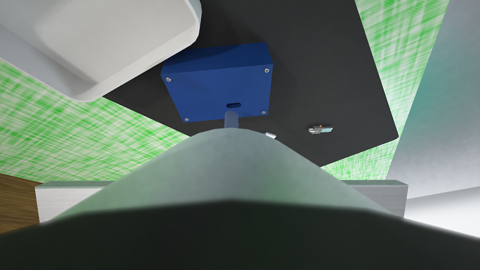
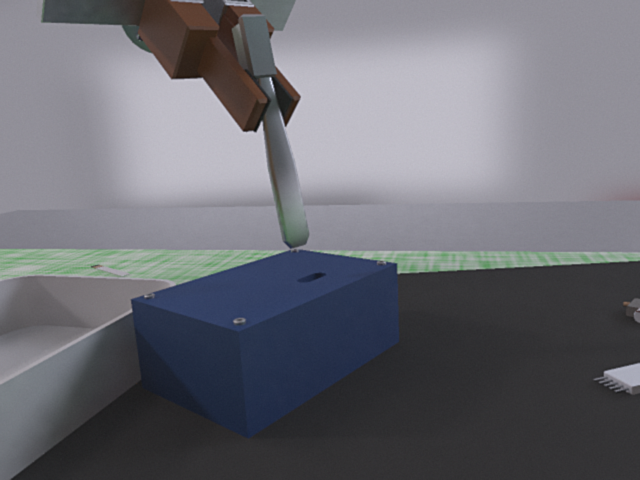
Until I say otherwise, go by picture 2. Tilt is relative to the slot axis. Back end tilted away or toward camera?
away
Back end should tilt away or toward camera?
toward
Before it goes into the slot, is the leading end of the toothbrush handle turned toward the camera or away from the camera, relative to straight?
toward
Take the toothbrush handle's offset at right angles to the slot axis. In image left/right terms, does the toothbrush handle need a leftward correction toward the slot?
No
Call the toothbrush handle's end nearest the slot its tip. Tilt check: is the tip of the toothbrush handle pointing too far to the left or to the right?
right
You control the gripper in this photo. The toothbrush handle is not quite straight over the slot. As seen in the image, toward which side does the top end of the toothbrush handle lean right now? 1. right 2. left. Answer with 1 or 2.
2
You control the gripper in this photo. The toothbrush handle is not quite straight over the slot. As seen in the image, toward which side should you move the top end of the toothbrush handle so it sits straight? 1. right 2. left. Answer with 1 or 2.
1
